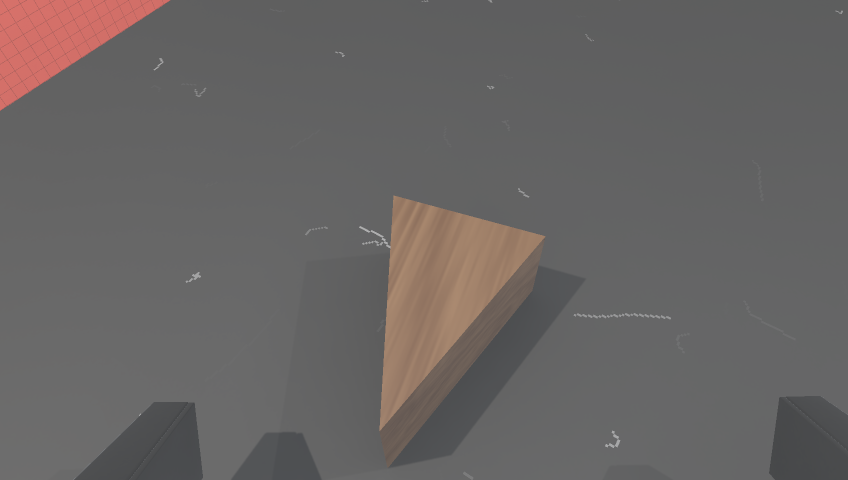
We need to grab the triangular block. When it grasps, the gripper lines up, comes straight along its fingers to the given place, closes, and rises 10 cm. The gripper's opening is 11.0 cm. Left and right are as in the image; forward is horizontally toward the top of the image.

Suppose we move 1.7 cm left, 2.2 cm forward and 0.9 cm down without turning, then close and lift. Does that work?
Yes.
